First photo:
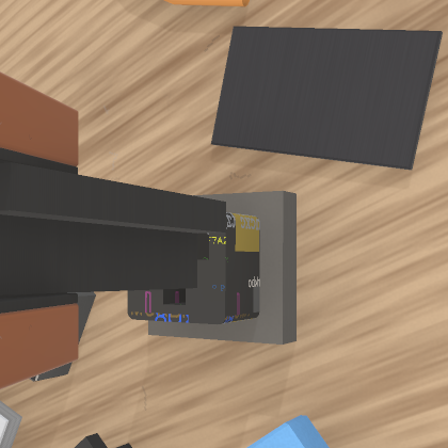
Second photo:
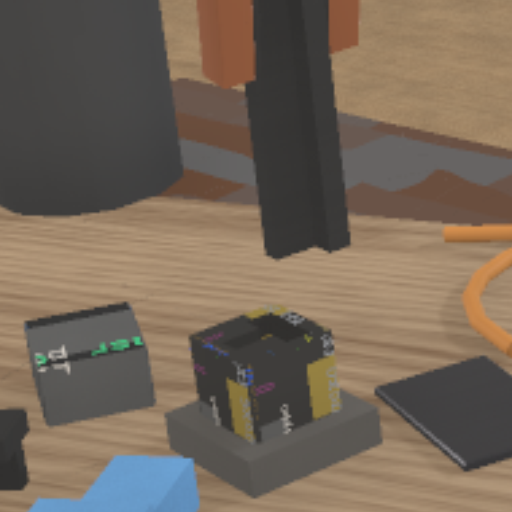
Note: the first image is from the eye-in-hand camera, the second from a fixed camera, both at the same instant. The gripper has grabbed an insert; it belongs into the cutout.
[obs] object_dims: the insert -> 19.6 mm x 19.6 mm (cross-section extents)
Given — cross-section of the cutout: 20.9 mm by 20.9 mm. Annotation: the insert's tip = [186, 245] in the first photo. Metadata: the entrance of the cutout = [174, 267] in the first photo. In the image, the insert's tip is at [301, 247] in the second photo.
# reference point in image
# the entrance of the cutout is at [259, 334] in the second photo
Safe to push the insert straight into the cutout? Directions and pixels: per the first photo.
Not yet. Shift the insert 5.6 mm toward the bottom of the picture and 18.9 mm to the far side. Then slide it straight in.
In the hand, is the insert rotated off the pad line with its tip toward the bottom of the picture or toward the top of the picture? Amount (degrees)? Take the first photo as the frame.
1° down
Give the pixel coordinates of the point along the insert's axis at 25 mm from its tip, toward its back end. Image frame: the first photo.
[130, 242]
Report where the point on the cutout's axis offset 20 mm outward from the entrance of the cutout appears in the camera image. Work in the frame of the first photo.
[137, 267]
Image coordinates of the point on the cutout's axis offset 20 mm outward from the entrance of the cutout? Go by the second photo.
[250, 269]
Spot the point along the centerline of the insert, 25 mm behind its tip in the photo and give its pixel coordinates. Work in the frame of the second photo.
[290, 160]
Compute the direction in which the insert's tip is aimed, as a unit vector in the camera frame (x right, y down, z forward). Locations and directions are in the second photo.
[0.10, 0.91, 0.41]
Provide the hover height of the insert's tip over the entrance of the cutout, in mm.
29.9
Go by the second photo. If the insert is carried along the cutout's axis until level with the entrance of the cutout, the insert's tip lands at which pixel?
[313, 346]
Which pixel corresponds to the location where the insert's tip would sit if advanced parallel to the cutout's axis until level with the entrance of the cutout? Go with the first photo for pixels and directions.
[238, 247]
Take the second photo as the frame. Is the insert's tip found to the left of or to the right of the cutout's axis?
right
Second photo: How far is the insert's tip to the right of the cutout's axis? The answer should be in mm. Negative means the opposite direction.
14.5
